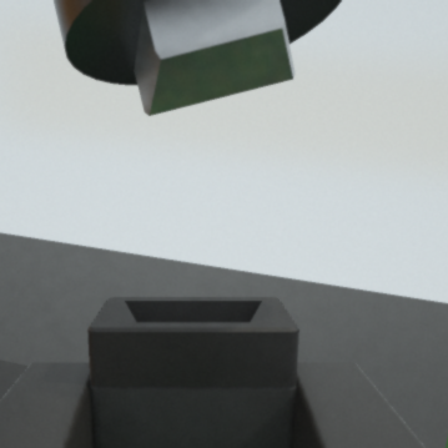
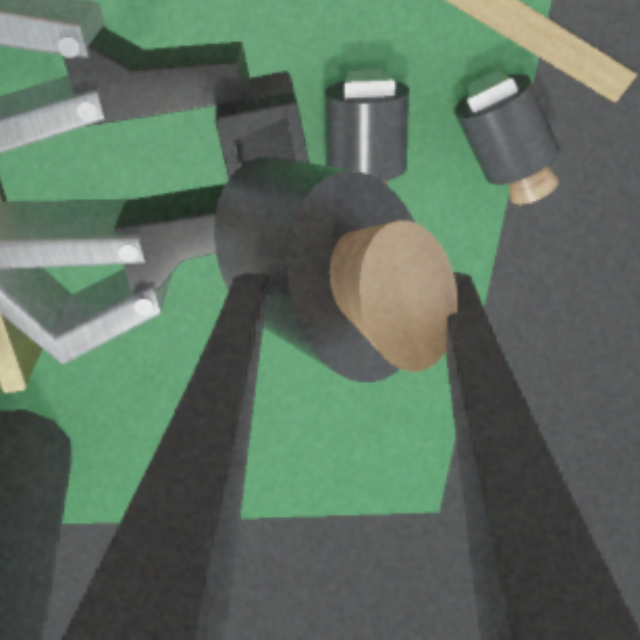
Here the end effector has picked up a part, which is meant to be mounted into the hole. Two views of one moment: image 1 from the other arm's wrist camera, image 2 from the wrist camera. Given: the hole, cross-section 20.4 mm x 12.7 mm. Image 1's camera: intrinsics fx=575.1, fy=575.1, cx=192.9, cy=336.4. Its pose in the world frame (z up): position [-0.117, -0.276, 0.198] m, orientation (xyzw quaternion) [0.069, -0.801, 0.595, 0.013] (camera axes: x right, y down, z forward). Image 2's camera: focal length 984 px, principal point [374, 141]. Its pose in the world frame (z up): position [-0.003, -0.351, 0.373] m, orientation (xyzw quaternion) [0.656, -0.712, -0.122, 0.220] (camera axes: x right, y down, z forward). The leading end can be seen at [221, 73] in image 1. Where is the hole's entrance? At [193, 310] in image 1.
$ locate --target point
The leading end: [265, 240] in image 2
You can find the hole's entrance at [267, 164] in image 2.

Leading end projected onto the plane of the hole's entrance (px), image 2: [258, 180]
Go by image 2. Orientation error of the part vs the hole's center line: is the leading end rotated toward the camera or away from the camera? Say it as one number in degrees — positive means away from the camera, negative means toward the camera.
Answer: 16
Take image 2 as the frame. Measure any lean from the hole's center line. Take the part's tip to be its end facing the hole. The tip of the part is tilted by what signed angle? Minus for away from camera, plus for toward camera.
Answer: -16°
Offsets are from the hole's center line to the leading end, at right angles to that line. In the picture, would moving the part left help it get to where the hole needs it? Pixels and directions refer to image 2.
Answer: No
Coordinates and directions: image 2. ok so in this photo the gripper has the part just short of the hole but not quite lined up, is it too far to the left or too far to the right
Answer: too far to the left
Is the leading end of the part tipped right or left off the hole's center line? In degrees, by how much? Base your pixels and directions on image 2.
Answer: 20° left
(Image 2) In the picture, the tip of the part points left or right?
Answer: left
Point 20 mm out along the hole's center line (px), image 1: [193, 158]
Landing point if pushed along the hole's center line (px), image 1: [218, 315]
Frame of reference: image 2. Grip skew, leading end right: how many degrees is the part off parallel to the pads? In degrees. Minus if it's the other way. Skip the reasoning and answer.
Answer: -26
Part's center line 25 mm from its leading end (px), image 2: [315, 259]
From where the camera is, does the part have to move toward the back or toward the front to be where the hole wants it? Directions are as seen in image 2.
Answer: front
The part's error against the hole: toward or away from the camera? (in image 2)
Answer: Away
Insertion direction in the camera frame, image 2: [-0.16, -0.37, 0.92]
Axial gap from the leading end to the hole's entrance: 30 mm
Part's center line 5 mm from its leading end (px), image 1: [211, 34]
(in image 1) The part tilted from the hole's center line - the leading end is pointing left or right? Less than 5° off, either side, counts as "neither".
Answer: Right
